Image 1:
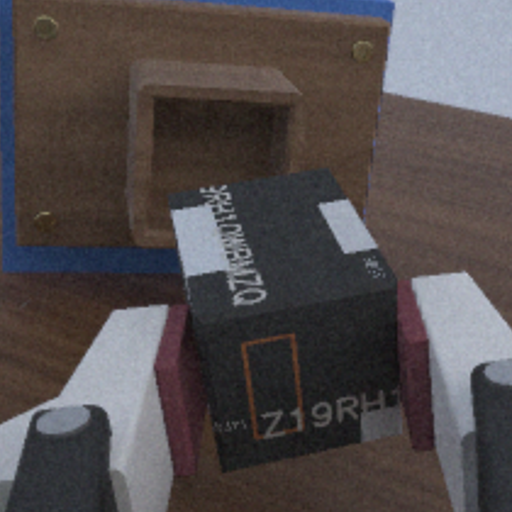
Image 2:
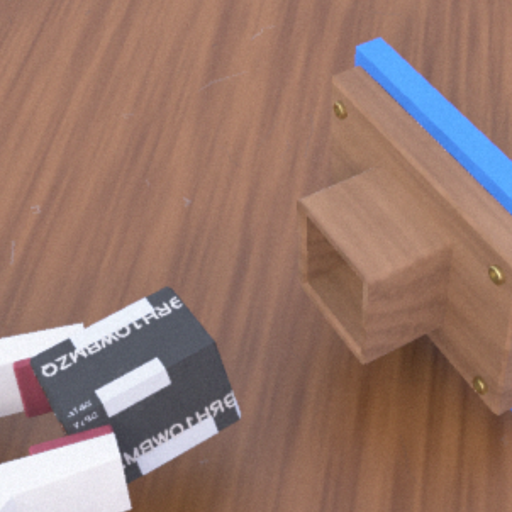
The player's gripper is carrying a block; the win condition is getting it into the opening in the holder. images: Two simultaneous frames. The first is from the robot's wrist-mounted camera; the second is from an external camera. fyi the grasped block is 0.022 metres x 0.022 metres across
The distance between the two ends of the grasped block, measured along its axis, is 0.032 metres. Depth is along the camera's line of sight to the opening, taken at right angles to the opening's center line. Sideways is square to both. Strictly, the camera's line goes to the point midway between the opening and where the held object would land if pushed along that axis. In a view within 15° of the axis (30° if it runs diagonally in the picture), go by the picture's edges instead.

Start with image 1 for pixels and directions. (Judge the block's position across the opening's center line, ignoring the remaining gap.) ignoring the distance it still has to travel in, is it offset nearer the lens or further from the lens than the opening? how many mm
further from the lens, 2 mm
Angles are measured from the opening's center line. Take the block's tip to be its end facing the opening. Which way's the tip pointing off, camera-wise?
Toward the camera.
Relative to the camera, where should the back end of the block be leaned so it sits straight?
Toward the camera
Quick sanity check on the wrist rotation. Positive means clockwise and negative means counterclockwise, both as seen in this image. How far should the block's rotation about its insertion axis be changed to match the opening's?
12.3°
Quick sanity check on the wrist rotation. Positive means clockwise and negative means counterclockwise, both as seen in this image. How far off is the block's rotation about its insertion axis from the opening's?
-12.3°
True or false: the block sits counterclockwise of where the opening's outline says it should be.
True.
